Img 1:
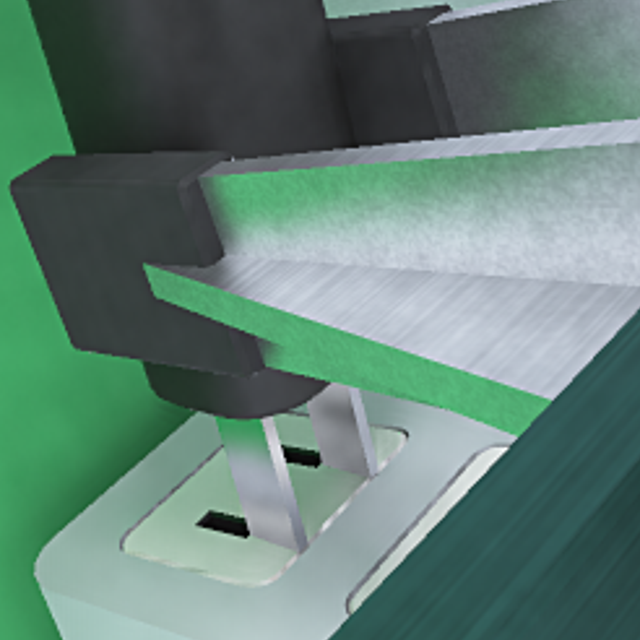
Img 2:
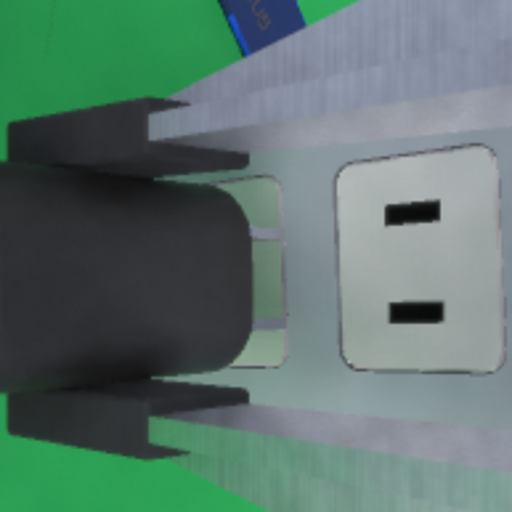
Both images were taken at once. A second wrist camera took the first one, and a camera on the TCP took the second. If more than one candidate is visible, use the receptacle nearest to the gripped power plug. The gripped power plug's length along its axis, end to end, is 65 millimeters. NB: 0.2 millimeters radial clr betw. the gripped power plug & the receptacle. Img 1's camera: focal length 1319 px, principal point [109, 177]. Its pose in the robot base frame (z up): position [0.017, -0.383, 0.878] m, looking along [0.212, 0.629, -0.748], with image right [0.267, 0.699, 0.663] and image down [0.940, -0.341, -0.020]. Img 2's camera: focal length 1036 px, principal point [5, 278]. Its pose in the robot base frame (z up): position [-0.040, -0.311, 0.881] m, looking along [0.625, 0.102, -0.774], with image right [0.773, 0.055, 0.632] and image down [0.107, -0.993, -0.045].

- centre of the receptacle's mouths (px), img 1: [263, 489]
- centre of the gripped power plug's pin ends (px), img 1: [316, 505]
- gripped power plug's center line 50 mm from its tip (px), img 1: [192, 56]
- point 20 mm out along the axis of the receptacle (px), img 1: [204, 329]
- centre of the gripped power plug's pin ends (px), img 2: [266, 279]
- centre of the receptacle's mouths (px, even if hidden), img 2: [222, 274]
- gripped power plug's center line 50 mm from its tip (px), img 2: [24, 278]
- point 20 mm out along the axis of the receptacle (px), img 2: [129, 273]
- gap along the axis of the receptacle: 0 mm
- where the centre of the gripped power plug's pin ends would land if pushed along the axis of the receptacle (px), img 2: [268, 279]
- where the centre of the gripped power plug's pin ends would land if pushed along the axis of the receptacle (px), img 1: [317, 508]

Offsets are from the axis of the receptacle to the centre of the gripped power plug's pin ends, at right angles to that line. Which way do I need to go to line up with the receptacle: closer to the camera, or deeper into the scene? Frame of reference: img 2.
Deeper into the scene.

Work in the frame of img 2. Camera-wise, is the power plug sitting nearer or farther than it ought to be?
nearer

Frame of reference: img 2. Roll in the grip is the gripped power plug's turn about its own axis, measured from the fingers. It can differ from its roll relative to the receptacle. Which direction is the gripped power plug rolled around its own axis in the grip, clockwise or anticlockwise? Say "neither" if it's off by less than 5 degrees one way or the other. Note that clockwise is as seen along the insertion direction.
neither

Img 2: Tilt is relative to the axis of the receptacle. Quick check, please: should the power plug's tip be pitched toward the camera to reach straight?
Yes

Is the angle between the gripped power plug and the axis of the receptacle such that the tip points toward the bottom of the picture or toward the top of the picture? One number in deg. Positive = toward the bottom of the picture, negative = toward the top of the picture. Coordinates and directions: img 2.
0

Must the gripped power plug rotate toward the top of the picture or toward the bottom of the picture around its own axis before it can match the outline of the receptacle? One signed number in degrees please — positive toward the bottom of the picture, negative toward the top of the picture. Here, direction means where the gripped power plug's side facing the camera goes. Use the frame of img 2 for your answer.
-1

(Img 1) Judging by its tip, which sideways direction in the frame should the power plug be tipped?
Right

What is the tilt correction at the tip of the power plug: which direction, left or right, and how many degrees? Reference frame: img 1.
Right, 3°
